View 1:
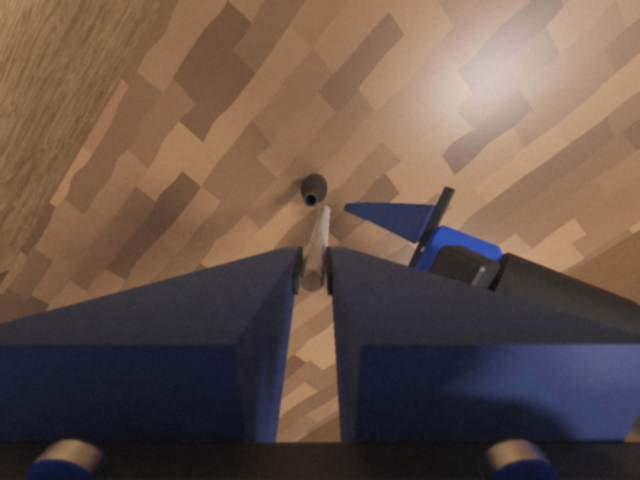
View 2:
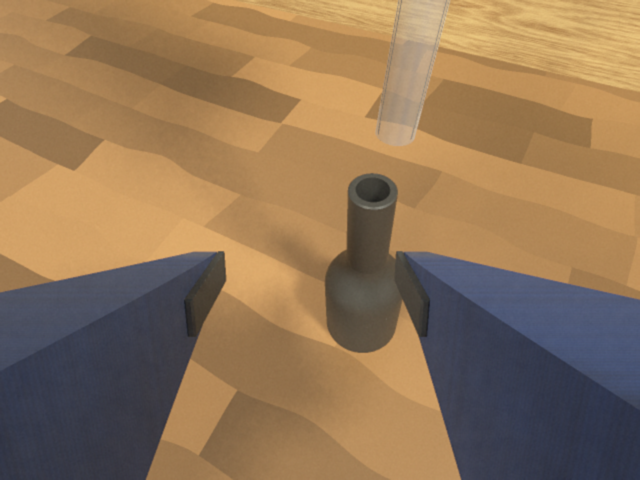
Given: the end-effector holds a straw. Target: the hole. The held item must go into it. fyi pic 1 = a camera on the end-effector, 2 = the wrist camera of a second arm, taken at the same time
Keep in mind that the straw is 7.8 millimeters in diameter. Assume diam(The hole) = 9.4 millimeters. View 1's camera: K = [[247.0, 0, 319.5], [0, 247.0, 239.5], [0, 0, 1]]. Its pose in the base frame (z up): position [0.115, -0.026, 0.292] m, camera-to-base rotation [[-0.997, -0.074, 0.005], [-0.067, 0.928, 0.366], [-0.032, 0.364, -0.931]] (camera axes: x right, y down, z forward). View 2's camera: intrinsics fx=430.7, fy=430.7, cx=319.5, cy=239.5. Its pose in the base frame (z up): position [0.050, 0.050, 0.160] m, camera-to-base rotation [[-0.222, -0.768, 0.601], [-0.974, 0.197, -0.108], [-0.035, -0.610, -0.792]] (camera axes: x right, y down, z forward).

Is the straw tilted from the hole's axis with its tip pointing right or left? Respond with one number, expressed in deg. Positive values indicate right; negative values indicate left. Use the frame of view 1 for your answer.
1

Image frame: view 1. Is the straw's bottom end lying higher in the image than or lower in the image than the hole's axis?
lower

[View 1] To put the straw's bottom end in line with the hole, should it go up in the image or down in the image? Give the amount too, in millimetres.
2 mm up

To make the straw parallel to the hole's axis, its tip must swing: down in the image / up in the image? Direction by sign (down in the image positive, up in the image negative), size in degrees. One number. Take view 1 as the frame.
-5

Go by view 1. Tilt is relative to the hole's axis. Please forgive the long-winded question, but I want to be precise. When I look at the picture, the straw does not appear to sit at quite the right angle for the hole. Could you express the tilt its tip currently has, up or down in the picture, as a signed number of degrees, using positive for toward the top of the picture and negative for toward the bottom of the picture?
-5°

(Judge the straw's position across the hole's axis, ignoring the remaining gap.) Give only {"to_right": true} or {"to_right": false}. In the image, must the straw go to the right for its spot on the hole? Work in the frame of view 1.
{"to_right": false}

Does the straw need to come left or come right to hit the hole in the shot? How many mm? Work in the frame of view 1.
Left, 13 mm

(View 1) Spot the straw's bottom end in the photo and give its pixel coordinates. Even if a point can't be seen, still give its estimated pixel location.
(324, 210)

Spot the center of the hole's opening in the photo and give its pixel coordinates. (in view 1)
(310, 199)

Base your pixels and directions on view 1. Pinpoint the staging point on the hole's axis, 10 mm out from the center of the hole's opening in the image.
(310, 202)

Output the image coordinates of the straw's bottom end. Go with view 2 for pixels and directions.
(395, 133)

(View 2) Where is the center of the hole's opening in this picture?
(372, 189)

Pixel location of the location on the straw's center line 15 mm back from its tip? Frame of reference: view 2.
(410, 60)

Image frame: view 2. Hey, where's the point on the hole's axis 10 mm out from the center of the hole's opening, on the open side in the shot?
(375, 161)

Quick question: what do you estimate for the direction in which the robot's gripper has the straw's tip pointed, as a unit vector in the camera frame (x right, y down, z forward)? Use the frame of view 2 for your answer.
[-0.05, 0.64, 0.76]

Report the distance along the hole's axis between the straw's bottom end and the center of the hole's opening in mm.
29 mm

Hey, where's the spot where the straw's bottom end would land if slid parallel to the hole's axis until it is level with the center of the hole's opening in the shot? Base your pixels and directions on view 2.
(383, 226)

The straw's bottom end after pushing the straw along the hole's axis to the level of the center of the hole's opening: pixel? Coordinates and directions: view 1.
(325, 202)
